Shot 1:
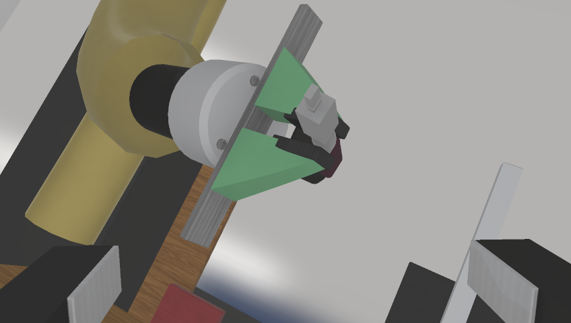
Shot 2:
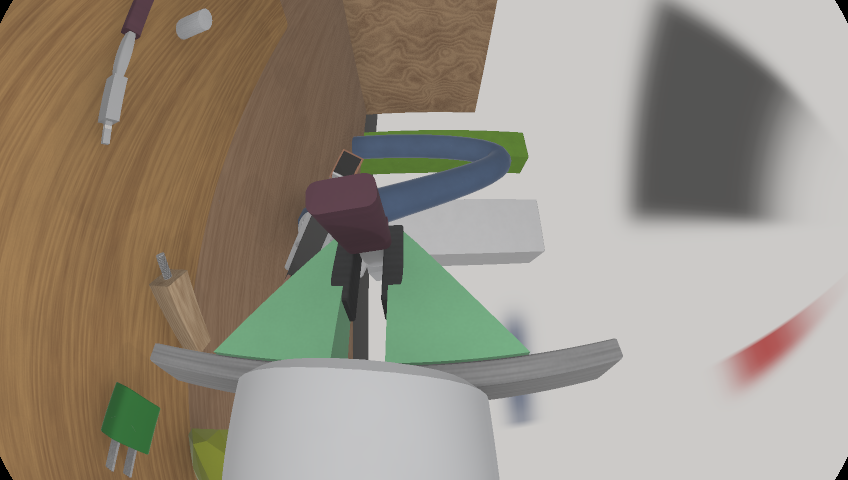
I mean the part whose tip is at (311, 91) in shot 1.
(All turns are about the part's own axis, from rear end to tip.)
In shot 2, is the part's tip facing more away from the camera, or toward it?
away
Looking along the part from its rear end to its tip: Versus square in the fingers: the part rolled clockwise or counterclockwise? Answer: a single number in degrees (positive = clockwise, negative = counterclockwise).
-7
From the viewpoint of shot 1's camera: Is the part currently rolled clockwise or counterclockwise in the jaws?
clockwise
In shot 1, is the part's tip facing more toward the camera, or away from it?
toward
